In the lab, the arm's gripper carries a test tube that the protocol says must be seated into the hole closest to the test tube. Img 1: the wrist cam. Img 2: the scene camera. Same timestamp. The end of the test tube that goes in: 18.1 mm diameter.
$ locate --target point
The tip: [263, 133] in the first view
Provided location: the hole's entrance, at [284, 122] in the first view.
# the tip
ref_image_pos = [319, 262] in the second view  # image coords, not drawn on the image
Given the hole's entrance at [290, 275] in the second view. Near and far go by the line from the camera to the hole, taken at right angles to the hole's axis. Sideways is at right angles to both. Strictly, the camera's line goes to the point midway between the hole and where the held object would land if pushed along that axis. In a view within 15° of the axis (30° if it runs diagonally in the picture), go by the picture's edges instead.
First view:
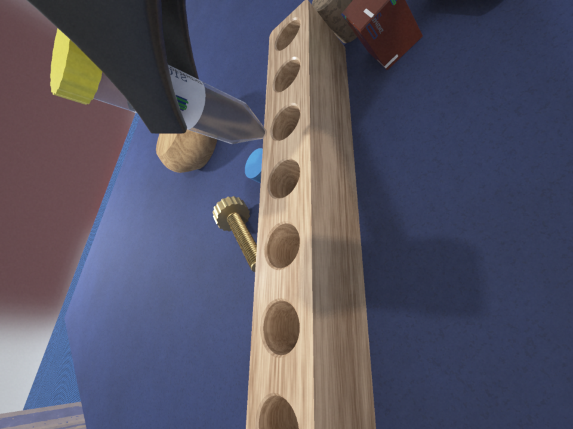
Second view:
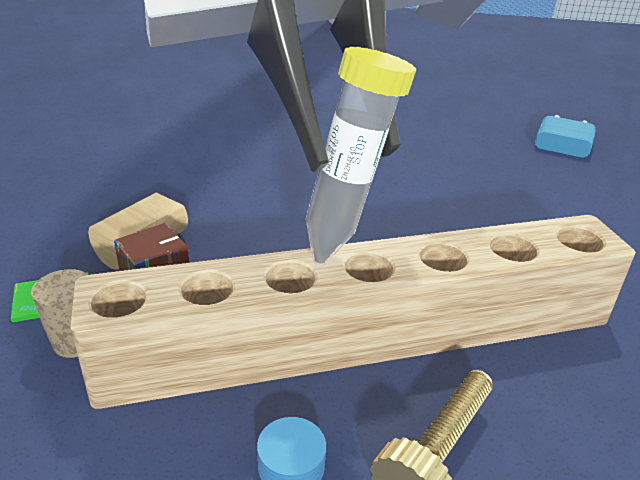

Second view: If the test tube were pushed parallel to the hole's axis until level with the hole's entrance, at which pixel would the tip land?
[318, 281]

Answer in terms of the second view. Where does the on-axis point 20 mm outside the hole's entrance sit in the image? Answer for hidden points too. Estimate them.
[291, 231]

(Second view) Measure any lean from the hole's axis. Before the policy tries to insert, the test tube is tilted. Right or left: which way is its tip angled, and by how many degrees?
Left, 12 degrees

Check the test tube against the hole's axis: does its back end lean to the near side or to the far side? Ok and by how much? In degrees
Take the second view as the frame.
far side, 5°

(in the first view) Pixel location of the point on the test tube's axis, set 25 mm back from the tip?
[219, 115]

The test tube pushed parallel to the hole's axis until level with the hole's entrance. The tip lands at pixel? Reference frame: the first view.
[276, 142]

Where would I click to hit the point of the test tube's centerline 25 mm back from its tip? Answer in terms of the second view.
[337, 202]

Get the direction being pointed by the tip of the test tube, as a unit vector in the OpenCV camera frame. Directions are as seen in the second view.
[-0.24, 0.84, 0.48]

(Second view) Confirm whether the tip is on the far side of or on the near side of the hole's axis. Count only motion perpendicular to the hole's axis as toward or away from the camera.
near side

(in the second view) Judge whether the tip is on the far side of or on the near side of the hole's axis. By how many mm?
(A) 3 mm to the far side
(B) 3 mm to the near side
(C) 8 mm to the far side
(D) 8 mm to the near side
B

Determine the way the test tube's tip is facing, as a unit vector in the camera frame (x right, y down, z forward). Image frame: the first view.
[0.65, 0.07, 0.76]
